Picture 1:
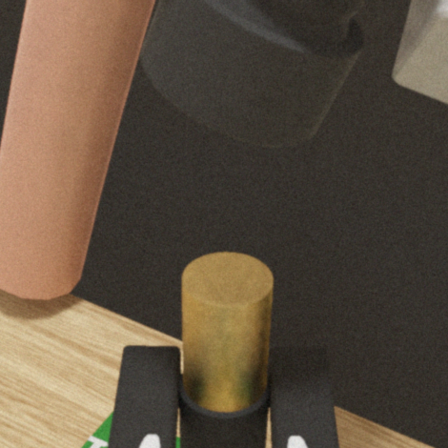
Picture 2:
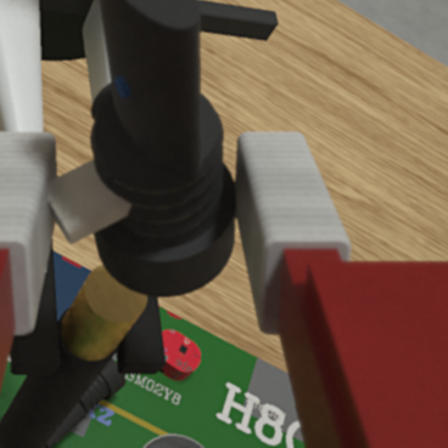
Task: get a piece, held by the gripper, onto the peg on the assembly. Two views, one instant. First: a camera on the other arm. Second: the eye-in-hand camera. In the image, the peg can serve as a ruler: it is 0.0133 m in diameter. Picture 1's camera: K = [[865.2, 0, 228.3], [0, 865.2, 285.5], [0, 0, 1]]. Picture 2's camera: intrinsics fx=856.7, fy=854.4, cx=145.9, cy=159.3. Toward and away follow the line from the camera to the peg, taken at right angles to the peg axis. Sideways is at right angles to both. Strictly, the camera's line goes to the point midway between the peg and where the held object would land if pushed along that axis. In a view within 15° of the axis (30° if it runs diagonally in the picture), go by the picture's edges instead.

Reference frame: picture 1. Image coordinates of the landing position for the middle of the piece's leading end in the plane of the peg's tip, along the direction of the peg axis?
(226, 268)
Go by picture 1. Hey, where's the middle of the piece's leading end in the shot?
(230, 88)
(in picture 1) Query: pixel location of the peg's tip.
(227, 278)
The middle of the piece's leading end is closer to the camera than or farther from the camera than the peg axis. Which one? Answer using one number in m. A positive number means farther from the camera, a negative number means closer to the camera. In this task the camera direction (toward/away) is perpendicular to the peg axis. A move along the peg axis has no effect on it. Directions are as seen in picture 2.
-0.0018
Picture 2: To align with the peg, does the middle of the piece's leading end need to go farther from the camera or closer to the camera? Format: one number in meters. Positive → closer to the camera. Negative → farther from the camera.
-0.0018
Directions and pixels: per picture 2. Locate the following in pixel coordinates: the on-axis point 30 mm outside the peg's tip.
(164, 219)
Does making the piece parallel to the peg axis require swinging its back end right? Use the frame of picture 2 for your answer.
yes
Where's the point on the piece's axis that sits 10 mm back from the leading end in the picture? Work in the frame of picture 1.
(262, 18)
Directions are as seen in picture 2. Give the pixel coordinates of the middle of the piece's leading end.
(165, 235)
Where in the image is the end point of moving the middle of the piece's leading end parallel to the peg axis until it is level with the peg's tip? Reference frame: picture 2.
(118, 303)
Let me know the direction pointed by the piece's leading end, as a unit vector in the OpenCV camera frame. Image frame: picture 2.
[0.06, 0.58, 0.81]
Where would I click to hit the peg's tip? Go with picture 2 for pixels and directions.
(116, 292)
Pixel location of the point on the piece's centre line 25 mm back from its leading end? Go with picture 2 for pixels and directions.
(158, 152)
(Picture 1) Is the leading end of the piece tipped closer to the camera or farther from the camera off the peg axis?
farther
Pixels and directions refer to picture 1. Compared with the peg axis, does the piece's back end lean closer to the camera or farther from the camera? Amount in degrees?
3 degrees closer
